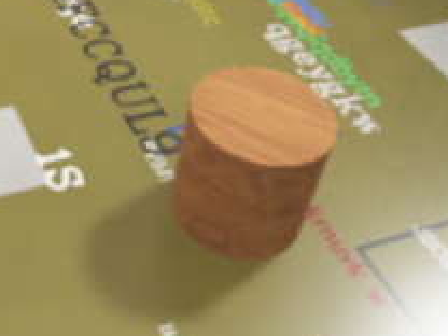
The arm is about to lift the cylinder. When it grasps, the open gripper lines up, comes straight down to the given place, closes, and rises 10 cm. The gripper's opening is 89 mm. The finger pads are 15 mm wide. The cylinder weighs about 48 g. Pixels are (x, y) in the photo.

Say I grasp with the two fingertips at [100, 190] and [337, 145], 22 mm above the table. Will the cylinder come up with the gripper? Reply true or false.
true
